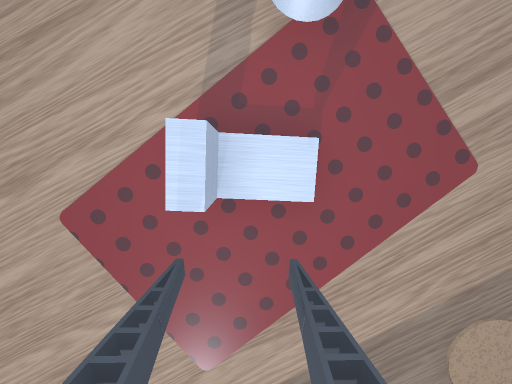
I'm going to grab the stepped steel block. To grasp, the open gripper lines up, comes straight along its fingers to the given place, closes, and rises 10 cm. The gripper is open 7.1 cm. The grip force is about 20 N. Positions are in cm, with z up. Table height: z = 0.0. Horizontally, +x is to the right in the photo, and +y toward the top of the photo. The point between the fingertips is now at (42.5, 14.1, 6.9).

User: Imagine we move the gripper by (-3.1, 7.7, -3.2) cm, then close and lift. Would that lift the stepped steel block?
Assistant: Yes

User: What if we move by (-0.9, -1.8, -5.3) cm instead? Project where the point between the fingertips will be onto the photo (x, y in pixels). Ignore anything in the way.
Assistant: (230, 259)

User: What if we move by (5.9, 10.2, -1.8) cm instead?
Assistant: (320, 117)

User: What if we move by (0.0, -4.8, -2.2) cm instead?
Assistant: (239, 311)

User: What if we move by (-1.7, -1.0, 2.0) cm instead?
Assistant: (207, 299)
